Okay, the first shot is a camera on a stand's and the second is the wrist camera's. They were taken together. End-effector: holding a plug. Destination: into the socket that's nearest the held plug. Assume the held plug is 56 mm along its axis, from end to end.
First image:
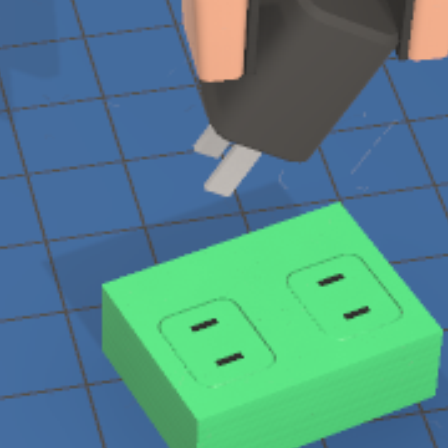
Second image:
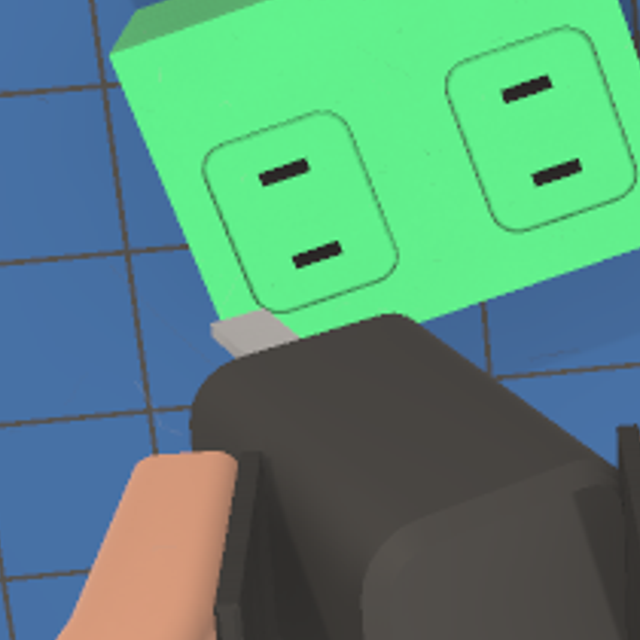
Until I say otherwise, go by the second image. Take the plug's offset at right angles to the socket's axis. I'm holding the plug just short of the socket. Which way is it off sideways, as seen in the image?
Left.

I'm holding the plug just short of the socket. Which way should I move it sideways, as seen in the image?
Right.

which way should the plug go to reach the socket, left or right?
right

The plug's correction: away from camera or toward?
Away from the camera.

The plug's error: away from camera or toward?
Toward the camera.

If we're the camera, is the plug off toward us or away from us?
toward us

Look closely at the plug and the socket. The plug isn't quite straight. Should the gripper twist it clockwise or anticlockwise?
anticlockwise

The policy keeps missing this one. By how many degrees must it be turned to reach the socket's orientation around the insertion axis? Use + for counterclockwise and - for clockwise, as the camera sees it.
17°

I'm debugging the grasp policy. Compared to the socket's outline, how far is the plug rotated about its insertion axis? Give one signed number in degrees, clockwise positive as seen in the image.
17°

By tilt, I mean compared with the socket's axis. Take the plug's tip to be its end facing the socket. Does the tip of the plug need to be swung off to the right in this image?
Yes.

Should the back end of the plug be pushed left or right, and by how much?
Left, 29°

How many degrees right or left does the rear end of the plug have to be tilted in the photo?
29° left.
